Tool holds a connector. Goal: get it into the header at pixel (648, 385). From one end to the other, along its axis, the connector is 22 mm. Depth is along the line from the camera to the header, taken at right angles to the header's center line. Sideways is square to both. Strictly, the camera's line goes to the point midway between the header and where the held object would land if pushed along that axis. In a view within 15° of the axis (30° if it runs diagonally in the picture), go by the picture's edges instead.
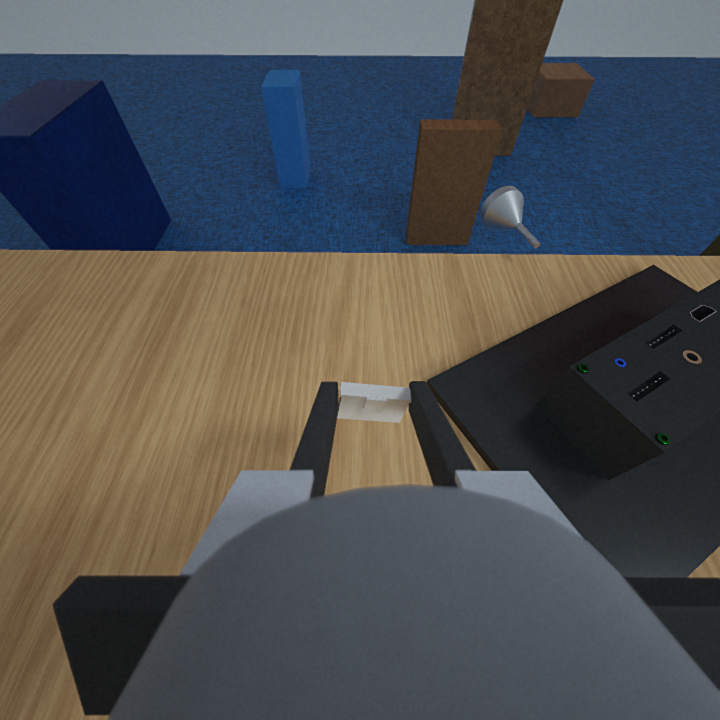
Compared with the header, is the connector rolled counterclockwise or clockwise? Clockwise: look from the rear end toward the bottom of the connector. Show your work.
Across its bottom, its midline runs from x=337, y=412 to x=399, y=417
Matched to the header, that would run from x=341, y=427 to x=394, y=404
So it's rolled about 30° clockwise
Answer: clockwise
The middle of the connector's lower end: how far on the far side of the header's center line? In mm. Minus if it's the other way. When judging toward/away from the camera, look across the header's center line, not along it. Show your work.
Bottom at x=368, y=415, header at x=648, y=385
Gap along the axis ≈ 18.1 mm
Pushed straight in, it lands at x=367, y=429
Its miss has a component of 195.7 px towards the camera
Scale that way ≈ 1.4 px/mm
Offset = 195.7 / 1.4 = 139.8 mm
Answer: -139.8
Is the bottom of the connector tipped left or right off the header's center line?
left
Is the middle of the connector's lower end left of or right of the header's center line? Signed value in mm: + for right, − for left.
-103.8
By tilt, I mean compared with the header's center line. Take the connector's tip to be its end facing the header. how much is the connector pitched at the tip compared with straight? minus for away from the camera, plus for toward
+9°
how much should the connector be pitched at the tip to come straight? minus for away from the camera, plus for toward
-9°
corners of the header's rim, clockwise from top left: x=626, y=392, x=660, y=370, x=670, y=378, x=636, y=401
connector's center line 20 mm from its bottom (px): x=375, y=393
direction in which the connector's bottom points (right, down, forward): [-0.15, 0.63, 0.76]
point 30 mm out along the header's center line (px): x=687, y=357
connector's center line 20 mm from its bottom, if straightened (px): x=369, y=396
